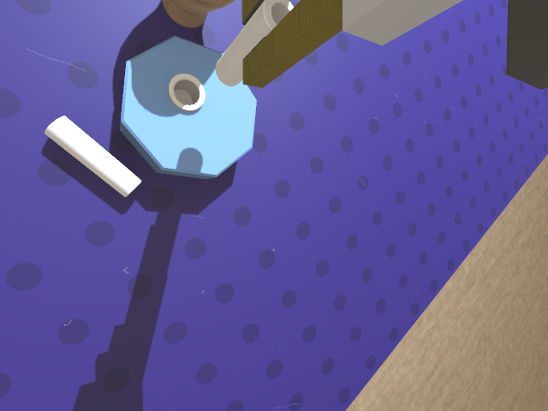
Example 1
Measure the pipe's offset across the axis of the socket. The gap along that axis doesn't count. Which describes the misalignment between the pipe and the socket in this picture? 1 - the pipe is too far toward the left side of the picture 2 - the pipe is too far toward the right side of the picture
2
